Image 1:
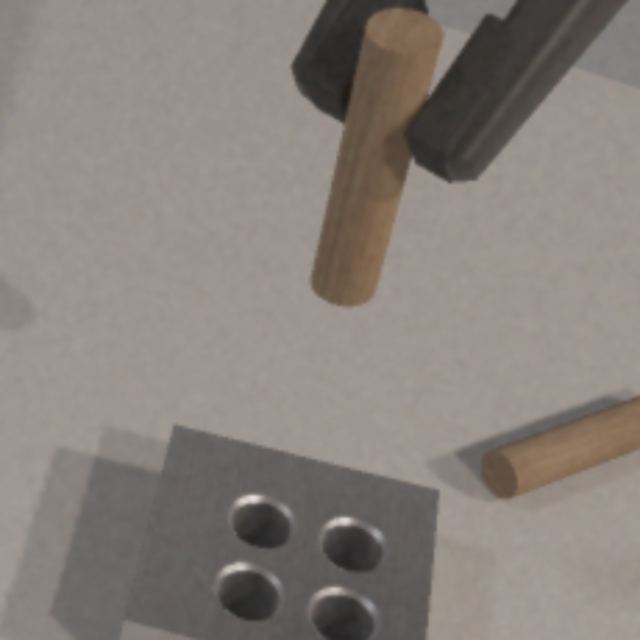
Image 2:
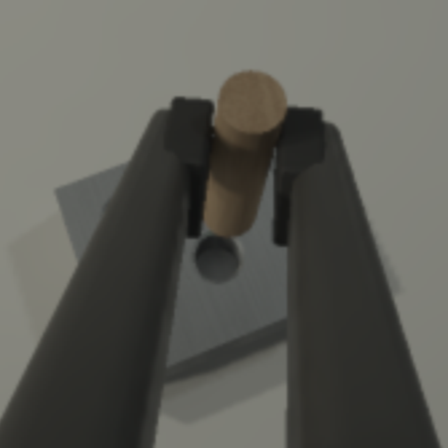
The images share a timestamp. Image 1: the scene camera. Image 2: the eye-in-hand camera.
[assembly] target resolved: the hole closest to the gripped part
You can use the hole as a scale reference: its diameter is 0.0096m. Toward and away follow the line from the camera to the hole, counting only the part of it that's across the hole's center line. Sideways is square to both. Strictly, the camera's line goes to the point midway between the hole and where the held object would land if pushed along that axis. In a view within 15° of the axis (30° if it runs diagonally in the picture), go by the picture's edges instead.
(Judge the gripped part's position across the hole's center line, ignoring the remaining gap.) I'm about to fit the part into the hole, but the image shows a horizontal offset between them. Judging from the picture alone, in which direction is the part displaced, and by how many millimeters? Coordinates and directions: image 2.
Right, 0.9 mm.
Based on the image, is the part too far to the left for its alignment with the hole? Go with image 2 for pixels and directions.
No
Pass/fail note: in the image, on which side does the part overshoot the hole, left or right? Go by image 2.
Right
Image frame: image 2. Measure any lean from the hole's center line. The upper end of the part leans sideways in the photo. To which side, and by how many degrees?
Right, 2.5°
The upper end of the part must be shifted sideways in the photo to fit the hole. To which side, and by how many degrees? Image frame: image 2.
Left, 2.5°
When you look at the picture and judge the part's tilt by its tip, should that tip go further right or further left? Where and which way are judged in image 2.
The tip should go further right.
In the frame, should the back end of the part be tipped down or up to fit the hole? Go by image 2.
down
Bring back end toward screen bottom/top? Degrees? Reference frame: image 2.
Toward screen bottom, 4.2°
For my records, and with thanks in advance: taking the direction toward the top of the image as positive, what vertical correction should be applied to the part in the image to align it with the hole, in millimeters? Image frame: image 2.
+3.6 mm
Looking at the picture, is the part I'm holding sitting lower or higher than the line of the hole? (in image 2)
lower
